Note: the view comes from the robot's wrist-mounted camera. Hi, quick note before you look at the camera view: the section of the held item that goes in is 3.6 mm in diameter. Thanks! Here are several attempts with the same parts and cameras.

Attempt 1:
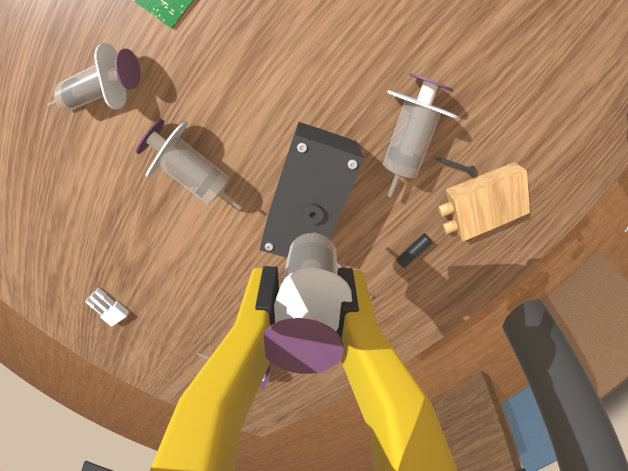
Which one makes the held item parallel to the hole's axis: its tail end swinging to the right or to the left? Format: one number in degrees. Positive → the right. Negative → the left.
+3.5

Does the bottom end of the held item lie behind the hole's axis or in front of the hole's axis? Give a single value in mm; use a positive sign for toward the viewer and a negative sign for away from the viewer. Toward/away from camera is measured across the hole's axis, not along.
-2

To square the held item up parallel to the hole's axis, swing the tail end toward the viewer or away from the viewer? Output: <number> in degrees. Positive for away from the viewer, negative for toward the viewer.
+4.0
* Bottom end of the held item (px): [315, 234]
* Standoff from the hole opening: 18 mm

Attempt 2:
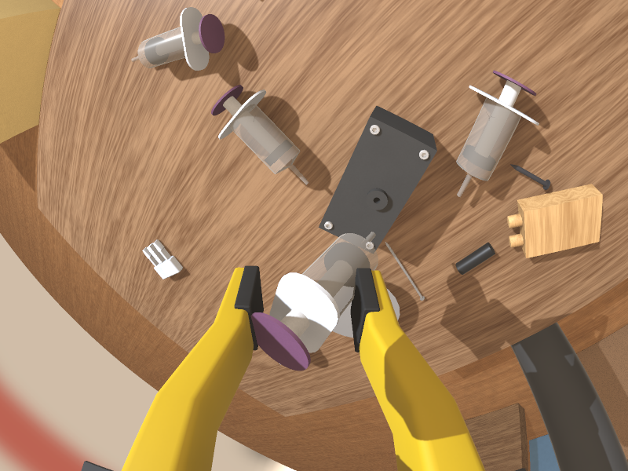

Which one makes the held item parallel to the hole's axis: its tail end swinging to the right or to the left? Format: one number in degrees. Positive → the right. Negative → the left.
+17.0

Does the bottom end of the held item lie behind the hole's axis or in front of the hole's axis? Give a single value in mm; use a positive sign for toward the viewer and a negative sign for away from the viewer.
-8

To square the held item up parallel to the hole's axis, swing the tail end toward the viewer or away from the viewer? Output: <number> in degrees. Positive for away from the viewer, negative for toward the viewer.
-3.4
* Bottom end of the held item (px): [373, 234]
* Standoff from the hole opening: 24 mm

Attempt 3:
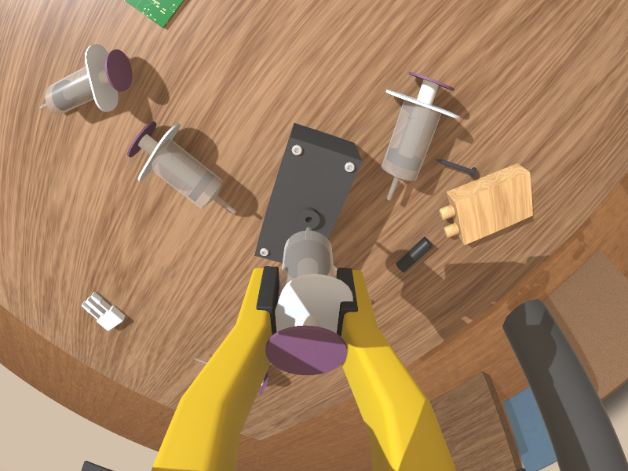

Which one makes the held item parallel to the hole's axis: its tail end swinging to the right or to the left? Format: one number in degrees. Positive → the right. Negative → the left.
0.0

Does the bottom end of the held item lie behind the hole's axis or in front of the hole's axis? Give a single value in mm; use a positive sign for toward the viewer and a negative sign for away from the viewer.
0

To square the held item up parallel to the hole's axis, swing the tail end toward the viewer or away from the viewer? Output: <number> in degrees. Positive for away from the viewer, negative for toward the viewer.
0.0
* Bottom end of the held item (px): [308, 229]
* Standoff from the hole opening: 11 mm
